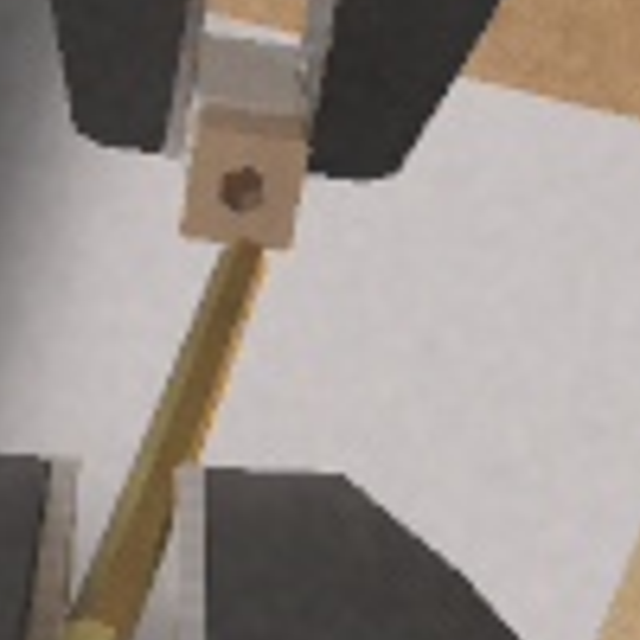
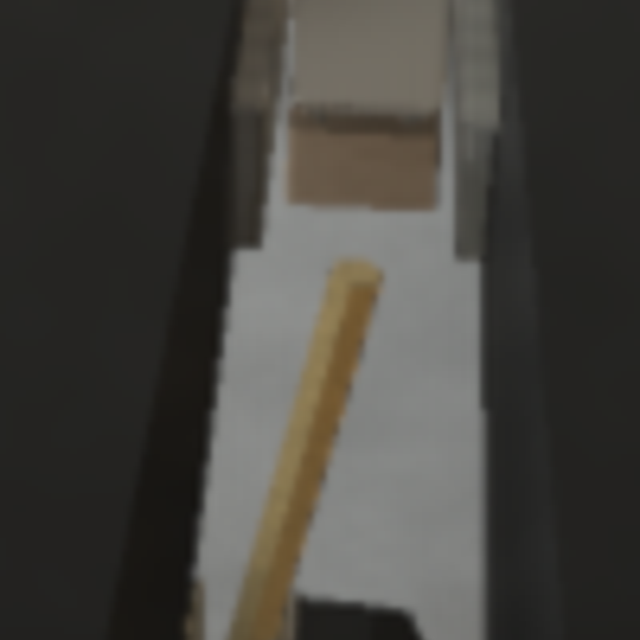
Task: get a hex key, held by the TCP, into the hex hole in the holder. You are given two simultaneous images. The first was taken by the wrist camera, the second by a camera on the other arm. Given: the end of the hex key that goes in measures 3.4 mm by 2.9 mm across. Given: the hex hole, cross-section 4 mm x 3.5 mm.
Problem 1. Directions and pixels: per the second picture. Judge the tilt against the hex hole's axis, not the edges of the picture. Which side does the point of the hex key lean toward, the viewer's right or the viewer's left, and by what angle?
The viewer's right, 9°

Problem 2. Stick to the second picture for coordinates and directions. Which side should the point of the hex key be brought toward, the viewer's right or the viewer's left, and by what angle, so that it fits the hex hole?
The viewer's left, 9°

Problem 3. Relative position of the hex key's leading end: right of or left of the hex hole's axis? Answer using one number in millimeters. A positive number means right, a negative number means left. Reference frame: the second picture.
0.0

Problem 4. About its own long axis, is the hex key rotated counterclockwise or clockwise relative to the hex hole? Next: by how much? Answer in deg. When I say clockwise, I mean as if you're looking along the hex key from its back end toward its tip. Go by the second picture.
Unclear from this view: somewhere between 5° counterclockwise and 40° counterclockwise. I'd look again from closer, or from another side.

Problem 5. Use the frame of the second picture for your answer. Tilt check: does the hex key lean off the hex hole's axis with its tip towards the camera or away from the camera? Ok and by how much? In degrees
0°

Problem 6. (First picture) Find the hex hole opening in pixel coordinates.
(244, 190)

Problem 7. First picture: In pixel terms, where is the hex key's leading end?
(243, 258)

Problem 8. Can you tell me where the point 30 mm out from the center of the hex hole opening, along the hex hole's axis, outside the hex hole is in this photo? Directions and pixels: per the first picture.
(252, 381)

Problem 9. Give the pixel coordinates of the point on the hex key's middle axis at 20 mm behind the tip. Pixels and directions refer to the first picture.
(195, 384)

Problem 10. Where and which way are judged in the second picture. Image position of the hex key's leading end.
(358, 271)

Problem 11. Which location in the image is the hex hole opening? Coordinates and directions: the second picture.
(363, 165)

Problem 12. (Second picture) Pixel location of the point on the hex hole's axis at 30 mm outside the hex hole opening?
(341, 534)

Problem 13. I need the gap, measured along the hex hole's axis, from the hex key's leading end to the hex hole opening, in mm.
8.8

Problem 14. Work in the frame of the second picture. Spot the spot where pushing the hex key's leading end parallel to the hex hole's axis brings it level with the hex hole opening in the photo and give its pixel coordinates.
(364, 152)

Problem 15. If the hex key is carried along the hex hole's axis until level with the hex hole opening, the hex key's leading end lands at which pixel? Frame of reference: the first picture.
(241, 208)

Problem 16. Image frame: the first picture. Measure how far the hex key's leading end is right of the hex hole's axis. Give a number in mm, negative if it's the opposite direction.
-0.2

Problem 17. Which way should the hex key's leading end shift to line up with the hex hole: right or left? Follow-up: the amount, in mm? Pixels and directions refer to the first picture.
0.2 mm right
